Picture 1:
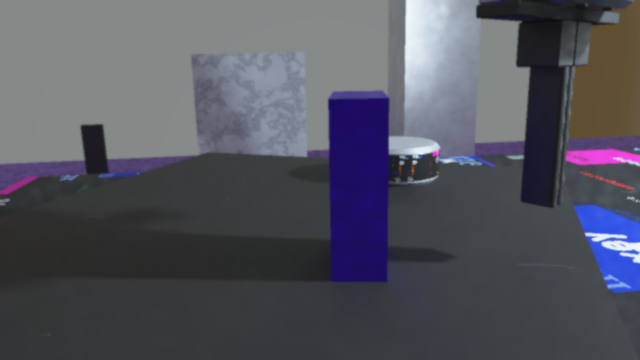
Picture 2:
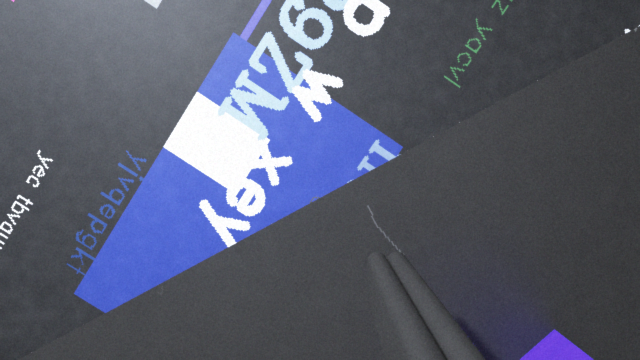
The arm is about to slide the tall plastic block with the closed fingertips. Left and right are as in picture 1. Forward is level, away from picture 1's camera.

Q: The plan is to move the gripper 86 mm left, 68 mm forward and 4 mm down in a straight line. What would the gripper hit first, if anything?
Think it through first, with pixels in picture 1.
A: Path of the gripper's tip: (540, 202) to (374, 184)
Height above the table: 33 mm to 29 mm
Nothing is in the way.
Answer: Nothing
